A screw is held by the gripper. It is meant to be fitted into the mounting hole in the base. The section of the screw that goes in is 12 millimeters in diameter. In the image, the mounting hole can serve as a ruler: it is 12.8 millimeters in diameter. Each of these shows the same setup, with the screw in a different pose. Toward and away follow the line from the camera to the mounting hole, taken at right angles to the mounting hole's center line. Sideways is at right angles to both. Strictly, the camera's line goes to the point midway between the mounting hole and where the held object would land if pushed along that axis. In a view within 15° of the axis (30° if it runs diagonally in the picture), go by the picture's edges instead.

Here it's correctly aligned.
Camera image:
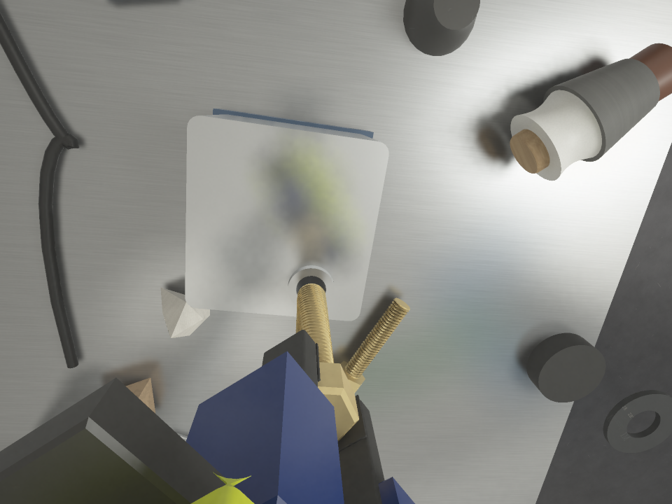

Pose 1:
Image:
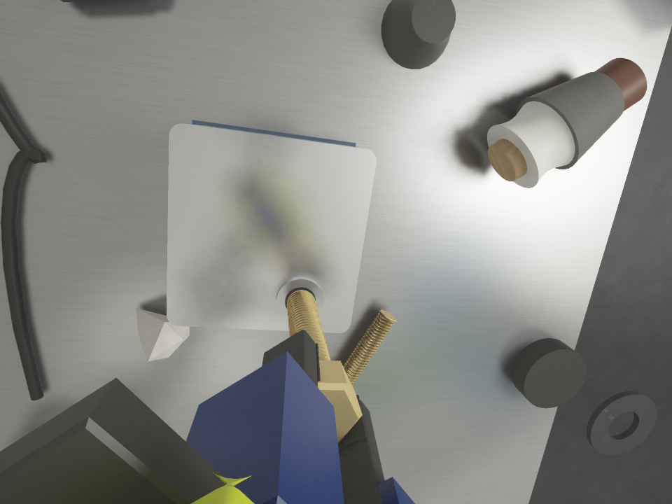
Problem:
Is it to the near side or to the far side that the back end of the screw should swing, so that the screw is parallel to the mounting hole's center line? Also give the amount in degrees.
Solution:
0°
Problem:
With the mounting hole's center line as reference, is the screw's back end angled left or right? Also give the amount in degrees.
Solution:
0°
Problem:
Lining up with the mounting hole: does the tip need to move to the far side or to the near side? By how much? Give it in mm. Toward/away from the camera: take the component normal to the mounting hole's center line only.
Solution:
near side, 0.4 mm
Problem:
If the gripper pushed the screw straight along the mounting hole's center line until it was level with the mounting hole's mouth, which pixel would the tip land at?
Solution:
(301, 302)
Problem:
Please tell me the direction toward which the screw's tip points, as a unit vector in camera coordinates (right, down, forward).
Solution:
[-0.16, -0.30, 0.94]

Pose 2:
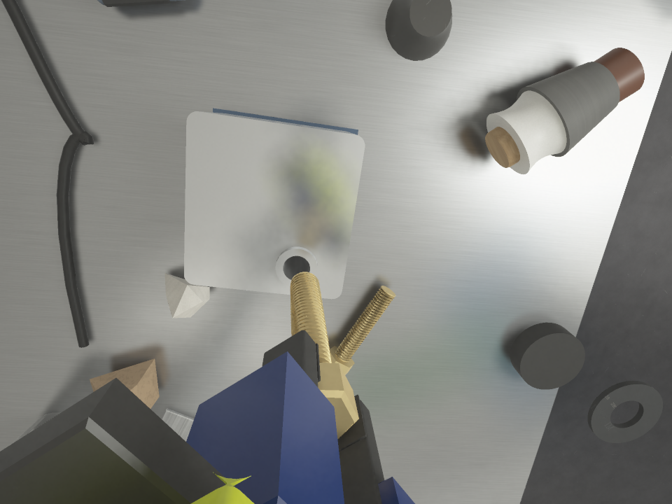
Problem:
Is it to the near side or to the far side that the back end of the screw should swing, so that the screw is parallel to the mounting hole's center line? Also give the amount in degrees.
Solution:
near side, 6°
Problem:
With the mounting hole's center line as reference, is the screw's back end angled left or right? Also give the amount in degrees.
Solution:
right, 4°
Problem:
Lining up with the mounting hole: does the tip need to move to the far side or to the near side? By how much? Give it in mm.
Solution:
far side, 4.0 mm
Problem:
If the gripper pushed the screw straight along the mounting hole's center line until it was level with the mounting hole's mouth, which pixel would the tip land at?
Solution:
(305, 261)
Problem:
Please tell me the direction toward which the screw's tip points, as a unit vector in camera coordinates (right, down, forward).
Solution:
[-0.12, -0.43, 0.90]

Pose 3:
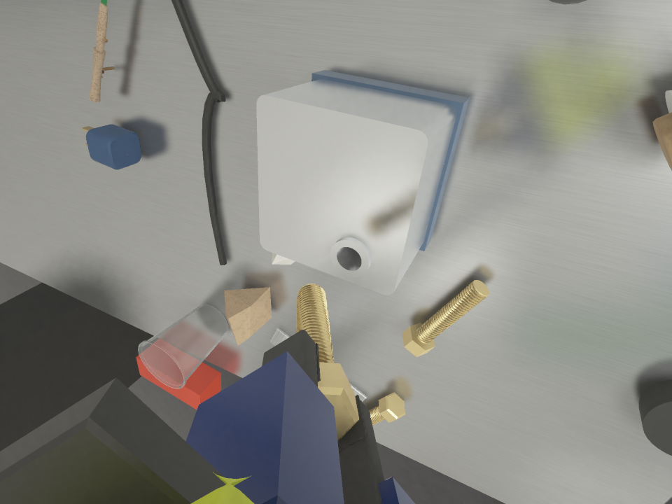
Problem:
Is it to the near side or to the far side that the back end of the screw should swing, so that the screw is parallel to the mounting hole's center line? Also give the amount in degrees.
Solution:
far side, 28°
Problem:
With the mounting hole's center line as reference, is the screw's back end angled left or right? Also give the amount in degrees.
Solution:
right, 18°
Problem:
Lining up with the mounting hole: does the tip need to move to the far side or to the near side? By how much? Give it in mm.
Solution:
near side, 2.8 mm
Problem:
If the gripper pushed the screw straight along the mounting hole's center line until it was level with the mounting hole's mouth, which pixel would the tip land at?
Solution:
(343, 259)
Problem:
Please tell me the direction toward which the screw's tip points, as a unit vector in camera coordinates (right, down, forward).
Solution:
[-0.08, -0.35, 0.93]

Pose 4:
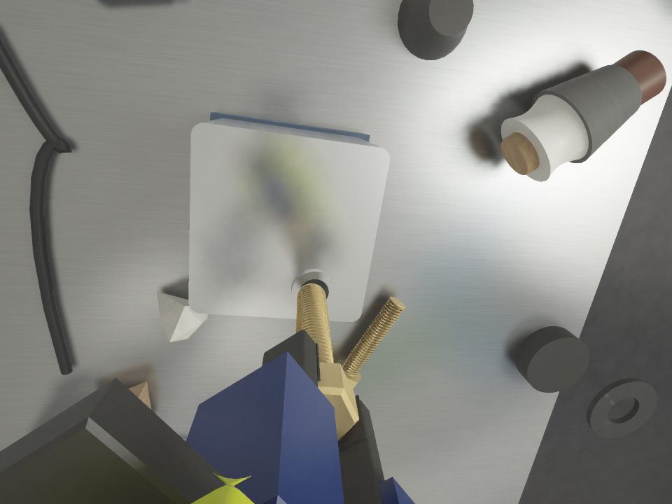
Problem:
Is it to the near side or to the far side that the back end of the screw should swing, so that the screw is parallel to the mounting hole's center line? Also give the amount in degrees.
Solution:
far side, 1°
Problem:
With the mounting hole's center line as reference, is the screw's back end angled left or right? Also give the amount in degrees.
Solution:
left, 3°
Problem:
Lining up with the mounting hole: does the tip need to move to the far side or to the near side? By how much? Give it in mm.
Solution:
far side, 2.8 mm
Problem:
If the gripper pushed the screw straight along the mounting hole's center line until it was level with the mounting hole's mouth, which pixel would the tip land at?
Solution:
(310, 287)
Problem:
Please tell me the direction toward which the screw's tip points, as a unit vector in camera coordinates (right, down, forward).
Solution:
[-0.08, -0.35, 0.93]
